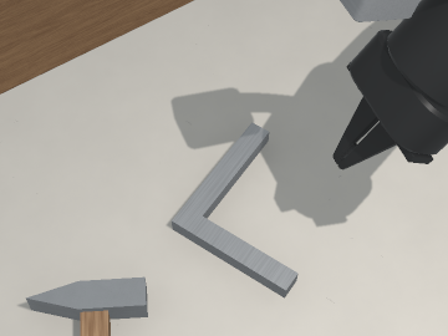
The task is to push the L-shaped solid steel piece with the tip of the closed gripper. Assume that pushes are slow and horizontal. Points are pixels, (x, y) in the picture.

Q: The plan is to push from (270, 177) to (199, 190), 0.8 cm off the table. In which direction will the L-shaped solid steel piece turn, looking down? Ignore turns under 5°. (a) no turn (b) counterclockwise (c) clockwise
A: b
